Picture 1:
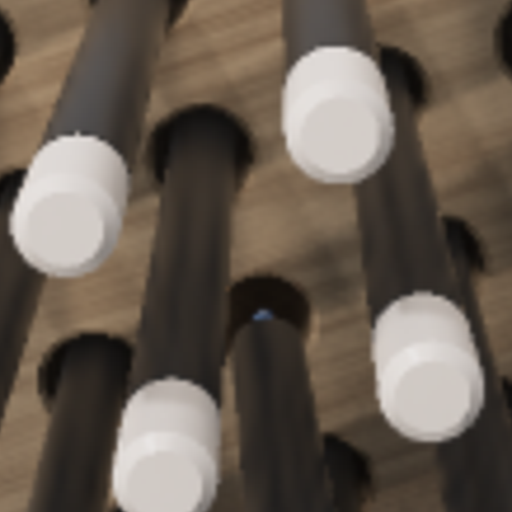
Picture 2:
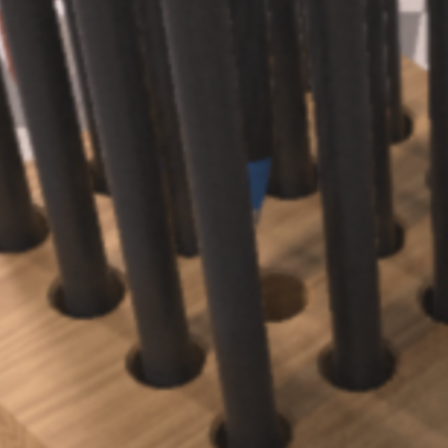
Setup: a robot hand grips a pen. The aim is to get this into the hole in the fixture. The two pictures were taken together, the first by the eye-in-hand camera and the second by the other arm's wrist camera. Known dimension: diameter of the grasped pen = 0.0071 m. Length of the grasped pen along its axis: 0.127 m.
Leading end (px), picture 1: (262, 312)
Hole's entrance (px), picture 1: (263, 324)
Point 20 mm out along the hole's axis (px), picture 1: (262, 388)
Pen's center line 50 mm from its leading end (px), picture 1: (285, 484)
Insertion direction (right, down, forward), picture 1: [-0.03, -0.24, 0.97]
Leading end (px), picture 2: (256, 224)
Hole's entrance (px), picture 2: (273, 294)
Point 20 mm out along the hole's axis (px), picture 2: (261, 191)
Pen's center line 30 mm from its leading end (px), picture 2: (243, 50)
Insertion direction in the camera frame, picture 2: [-0.03, 0.70, 0.72]
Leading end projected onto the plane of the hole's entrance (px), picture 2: (262, 274)
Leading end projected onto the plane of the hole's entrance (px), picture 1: (263, 283)

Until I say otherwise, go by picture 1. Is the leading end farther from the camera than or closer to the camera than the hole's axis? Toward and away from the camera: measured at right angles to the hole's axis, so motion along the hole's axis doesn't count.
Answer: Closer

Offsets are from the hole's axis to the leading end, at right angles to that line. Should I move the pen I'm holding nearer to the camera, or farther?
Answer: I should move it farther.

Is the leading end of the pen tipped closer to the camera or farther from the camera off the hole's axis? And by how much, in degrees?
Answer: Farther, 2°

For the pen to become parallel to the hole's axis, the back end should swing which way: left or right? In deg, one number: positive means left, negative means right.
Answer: 2

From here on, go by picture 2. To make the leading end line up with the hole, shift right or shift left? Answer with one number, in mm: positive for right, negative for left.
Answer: 1

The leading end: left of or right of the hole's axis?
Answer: Left

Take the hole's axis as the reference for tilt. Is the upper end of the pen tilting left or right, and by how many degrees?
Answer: Right, 2 degrees

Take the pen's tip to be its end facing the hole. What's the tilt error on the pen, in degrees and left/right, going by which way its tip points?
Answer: 2° left
